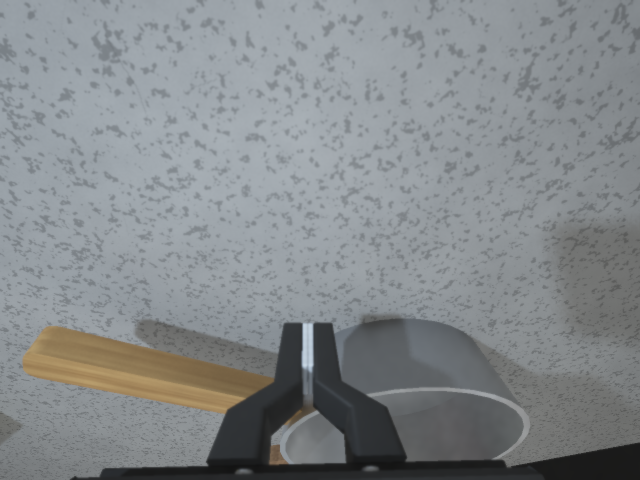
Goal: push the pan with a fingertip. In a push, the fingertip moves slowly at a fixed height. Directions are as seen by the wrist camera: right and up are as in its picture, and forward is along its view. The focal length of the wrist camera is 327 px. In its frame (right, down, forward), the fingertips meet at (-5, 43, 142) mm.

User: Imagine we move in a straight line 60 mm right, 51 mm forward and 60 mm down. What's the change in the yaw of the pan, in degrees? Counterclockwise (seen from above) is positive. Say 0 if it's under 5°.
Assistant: -24

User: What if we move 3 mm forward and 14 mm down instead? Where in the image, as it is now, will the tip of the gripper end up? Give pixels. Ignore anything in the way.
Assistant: (307, 367)
